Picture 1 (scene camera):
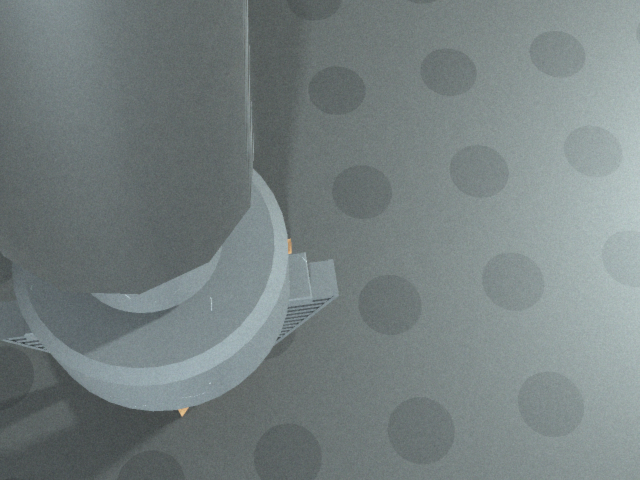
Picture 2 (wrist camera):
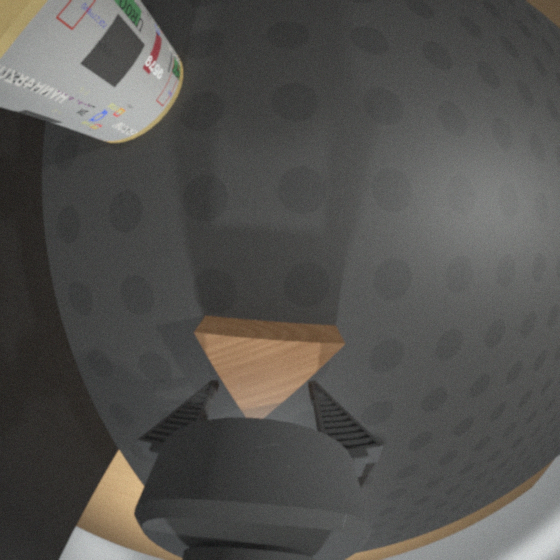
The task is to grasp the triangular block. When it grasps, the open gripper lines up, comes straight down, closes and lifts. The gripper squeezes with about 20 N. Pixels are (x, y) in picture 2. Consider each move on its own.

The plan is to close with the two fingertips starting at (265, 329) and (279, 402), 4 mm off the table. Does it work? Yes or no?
No

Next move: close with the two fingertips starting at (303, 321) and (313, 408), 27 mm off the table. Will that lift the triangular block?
No
